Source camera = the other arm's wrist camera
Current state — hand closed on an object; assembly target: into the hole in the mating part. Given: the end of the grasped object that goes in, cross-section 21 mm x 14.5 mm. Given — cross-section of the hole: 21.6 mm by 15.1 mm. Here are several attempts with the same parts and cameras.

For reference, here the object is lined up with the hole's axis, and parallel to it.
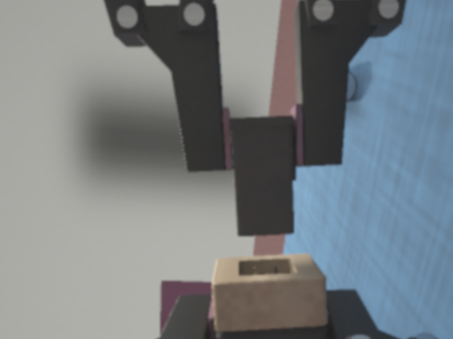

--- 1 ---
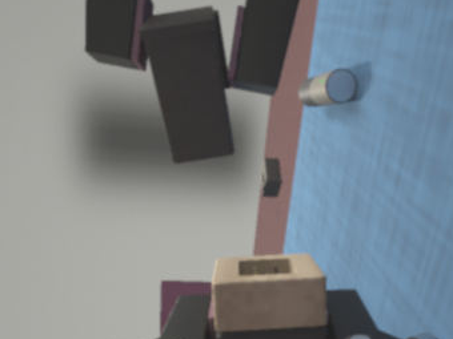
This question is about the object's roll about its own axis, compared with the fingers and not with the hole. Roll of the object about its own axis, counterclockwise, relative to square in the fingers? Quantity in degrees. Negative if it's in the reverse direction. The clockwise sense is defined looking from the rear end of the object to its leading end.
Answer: +6

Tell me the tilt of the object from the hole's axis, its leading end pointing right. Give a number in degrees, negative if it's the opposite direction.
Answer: +6

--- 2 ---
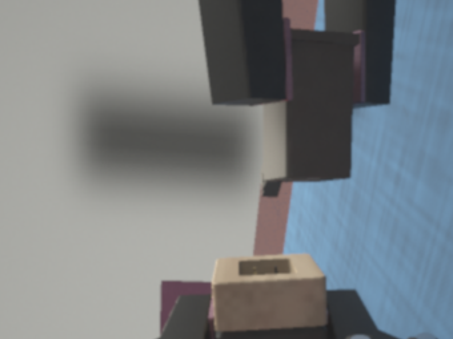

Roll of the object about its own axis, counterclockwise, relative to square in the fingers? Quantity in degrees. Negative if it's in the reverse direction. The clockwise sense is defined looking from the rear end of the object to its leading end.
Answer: -27

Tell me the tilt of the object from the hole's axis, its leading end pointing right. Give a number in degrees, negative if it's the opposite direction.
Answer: -2
